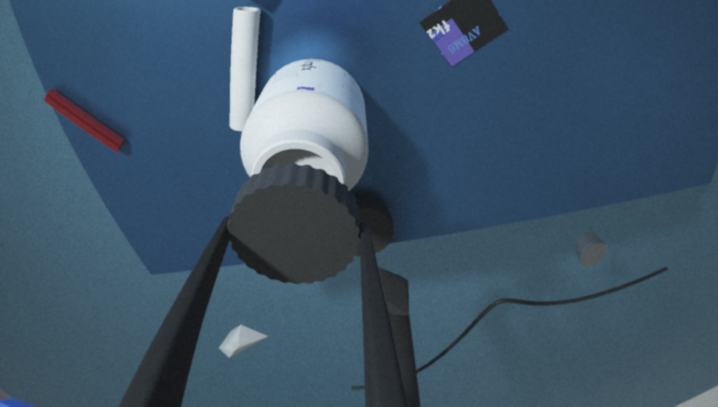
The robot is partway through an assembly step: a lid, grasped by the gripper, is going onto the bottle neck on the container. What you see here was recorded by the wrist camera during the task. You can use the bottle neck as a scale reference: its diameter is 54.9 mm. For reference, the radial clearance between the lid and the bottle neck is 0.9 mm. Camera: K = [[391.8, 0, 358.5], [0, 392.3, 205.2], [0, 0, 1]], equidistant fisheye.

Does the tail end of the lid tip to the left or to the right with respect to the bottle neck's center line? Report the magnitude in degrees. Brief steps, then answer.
Leading end at (296, 217)
10 mm back along its center line: (294, 230)
If it were straight, that would be at (294, 231)
The difference has a component of 0.0 px to the left
At about 2.15 px/mm, that's 0.0 / 2.15 = 0.0 mm
Its tail end leans asin(0.0 / 10) = 0° that way
Answer: 0 deg

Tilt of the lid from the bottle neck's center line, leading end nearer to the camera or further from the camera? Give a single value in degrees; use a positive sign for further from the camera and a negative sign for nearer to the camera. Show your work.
Leading end at (296, 217)
10 mm back along its center line: (294, 230)
If it were straight, that would be at (294, 231)
The difference has a component of 0.0 px further from the camera
At about 1.61 px/mm, that's 0.0 / 1.61 = 0.0 mm
Its tail end leans asin(0.0 / 10) = 0° that way
Answer: 0

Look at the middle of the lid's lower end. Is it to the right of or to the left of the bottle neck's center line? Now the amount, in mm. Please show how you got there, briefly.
Leading end at (296, 217), bottle neck at (297, 182)
Gap along the axis ≈ 39.1 mm
Pushed straight on, it lands at (303, 173)
Its miss has a component of 4.4 px to the right
Scale that way ≈ 1.75 px/mm
Offset = 4.4 / 1.75 = 2.5 mm
Answer: Right, 2.5 mm

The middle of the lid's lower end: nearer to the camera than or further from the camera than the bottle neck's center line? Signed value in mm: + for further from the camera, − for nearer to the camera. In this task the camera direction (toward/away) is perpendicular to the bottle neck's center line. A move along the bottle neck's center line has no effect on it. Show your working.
Leading end at (296, 217), bottle neck at (297, 182)
Gap along the axis ≈ 39.1 mm
Pushed straight on, it lands at (303, 173)
Its miss has a component of 10.5 px nearer to the camera
Scale that way ≈ 1.46 px/mm
Offset = 10.5 / 1.46 = 7.2 mm
Answer: -7.2

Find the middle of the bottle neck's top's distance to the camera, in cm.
22.6 cm

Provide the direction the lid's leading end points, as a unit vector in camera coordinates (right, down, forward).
[-0.02, -0.61, 0.79]
